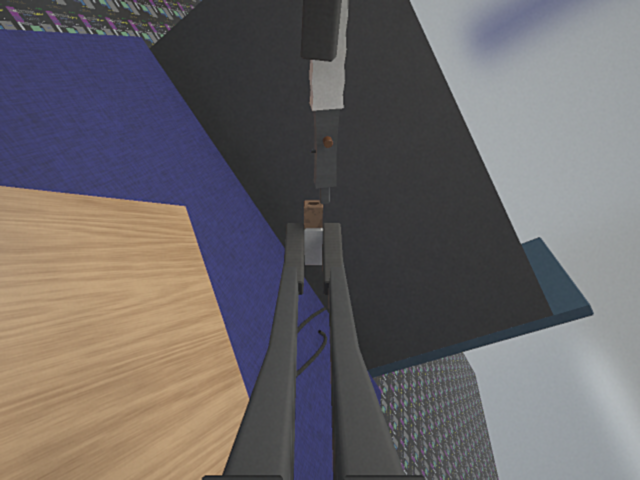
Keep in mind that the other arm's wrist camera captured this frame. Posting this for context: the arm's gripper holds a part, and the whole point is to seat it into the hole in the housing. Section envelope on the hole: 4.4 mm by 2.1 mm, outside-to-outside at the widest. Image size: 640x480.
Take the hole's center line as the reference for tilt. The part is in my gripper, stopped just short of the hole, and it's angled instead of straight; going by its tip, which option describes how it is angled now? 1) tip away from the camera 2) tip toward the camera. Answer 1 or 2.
1

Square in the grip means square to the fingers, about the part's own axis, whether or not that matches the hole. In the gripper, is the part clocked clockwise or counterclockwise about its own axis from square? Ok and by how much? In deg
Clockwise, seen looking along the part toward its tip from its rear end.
Unclear from this view: somewhere between 11° clockwise and 34° counterclockwise. A closer look or another angle would help.

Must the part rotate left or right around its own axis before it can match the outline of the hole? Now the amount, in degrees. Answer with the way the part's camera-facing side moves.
Unclear from this view: probably between 49° left and 4° left. A closer look or another angle would help.

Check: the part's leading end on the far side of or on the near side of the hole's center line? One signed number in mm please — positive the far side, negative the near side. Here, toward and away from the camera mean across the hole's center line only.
0

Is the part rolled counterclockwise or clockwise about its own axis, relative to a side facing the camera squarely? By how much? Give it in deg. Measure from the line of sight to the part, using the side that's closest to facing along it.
Unclear from this view: somewhere between 8° clockwise and 38° counterclockwise. A closer look or another angle would help.

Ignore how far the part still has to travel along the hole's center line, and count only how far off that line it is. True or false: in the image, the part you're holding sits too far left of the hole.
False

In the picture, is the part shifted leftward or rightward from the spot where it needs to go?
It's shifted rightward.

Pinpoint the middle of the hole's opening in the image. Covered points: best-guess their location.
(313, 203)

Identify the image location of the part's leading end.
(324, 202)

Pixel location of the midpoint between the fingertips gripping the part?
(324, 53)

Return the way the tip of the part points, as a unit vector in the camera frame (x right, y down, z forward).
[0.01, 0.72, 0.69]

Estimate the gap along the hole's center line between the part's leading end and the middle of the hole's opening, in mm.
0

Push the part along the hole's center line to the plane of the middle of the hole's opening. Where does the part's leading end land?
(324, 203)

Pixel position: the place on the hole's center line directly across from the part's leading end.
(313, 202)

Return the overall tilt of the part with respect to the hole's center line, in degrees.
9
